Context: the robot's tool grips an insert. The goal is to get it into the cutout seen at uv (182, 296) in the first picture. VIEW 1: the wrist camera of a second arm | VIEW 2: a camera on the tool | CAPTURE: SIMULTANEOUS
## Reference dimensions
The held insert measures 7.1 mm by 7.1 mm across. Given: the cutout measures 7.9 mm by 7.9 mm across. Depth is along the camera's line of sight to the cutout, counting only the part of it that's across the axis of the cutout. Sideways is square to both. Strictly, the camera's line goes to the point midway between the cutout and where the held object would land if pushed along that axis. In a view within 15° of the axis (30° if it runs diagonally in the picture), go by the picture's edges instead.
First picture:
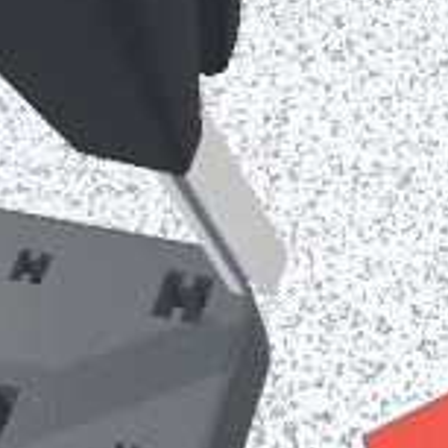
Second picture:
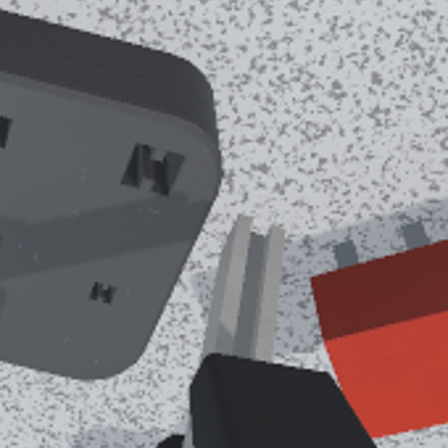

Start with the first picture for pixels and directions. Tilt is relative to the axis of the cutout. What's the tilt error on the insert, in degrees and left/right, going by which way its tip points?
6.7° right
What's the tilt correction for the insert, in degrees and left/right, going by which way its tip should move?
6.7° left
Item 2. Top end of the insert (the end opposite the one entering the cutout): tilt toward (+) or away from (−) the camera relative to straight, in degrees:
-9.5°
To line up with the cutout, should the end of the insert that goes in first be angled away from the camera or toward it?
away
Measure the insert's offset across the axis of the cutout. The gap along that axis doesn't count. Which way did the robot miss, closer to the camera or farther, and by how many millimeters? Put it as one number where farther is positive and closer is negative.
-8.7 mm
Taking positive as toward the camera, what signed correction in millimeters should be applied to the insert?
-8.7 mm
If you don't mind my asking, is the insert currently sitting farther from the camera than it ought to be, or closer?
closer
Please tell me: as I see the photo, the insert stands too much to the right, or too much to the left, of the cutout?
Too much to the right
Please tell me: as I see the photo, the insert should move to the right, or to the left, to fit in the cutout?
To the left
